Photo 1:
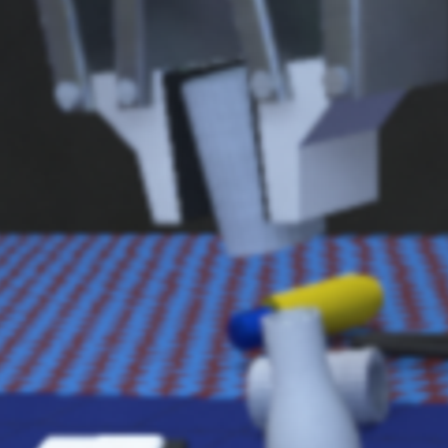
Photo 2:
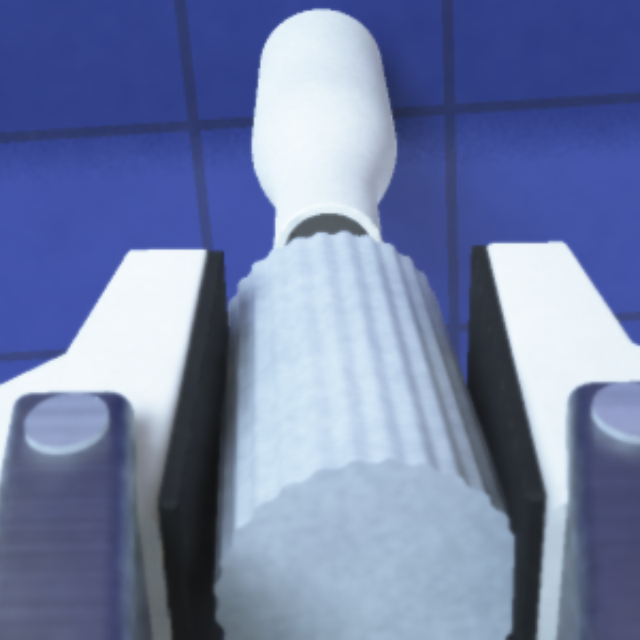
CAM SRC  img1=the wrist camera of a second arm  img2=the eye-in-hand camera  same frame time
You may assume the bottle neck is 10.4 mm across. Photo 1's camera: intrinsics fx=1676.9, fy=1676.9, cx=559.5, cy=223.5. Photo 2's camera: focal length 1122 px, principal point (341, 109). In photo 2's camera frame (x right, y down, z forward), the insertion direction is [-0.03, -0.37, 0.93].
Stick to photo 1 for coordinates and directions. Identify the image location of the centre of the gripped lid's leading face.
(276, 240)

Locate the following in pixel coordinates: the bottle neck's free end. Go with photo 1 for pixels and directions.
(290, 314)

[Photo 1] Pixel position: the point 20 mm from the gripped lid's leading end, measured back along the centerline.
(248, 132)

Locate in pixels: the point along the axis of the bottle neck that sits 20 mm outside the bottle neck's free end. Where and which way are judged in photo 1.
(272, 206)

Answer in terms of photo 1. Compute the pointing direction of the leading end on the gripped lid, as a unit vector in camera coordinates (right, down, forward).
[0.21, 0.95, 0.21]

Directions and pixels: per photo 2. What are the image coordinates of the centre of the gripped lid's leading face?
(333, 330)

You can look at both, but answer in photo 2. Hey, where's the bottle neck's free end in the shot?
(328, 253)

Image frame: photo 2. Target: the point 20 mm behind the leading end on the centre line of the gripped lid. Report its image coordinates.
(354, 478)

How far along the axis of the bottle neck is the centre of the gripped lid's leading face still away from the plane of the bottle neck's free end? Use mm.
13.8 mm

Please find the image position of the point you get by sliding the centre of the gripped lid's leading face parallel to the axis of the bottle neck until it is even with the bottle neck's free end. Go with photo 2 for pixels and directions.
(329, 250)

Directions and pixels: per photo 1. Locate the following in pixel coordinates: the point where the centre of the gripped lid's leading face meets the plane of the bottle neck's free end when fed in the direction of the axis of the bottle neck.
(289, 315)

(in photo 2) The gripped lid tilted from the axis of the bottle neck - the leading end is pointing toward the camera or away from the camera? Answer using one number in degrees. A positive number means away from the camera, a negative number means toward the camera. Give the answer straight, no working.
4

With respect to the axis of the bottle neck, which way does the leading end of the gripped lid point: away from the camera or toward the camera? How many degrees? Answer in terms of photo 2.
4° away

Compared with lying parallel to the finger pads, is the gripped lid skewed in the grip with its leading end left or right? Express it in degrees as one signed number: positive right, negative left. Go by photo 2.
-4

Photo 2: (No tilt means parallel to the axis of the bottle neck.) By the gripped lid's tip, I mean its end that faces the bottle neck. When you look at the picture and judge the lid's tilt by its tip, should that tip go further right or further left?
The tip should go further right.

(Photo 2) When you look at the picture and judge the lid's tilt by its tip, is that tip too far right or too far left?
The tip is too far left.

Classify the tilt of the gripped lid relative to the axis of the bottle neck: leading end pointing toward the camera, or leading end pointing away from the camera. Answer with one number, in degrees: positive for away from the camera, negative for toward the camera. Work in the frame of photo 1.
1
